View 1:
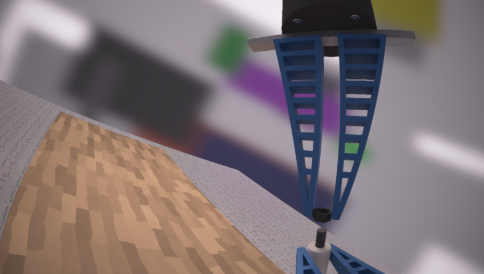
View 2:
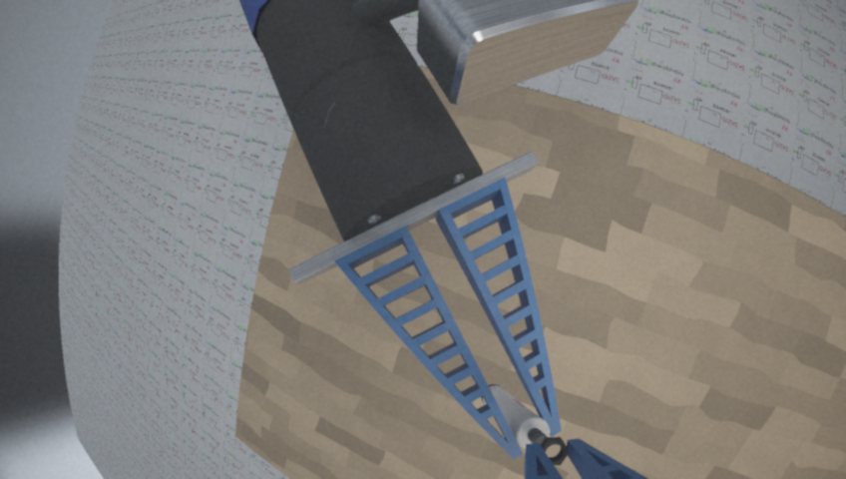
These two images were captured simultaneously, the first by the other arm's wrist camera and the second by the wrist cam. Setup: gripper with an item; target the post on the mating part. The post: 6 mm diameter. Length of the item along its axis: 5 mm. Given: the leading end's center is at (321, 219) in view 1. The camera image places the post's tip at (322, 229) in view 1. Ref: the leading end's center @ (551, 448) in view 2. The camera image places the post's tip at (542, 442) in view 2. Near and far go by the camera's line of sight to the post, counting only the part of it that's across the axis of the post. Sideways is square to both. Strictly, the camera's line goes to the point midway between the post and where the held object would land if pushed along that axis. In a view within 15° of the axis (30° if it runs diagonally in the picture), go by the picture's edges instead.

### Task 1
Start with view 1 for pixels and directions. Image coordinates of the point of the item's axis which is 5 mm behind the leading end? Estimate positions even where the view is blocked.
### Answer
(323, 211)
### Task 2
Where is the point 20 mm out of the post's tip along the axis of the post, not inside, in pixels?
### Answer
(325, 197)
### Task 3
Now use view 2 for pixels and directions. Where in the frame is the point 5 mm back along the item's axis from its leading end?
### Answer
(554, 453)
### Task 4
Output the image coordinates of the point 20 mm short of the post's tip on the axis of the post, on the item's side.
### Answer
(561, 459)
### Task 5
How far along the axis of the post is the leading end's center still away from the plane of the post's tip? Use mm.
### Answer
6.4 mm
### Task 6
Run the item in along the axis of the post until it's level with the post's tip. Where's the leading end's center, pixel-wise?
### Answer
(545, 443)
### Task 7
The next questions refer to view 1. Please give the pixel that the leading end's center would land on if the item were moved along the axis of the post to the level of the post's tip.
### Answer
(319, 229)
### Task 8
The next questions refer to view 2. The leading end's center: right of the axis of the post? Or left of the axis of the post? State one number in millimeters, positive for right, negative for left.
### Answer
1.3
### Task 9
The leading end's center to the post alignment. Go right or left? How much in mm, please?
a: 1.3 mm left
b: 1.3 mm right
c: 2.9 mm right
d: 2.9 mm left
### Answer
a
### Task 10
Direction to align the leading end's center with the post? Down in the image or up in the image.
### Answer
Up
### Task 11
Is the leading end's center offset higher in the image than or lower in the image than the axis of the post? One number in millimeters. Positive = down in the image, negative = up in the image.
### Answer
0.8
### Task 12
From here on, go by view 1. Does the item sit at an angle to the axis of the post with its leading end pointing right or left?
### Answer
Left
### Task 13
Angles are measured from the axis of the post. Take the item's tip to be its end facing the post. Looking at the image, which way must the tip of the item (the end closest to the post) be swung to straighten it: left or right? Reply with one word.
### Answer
right
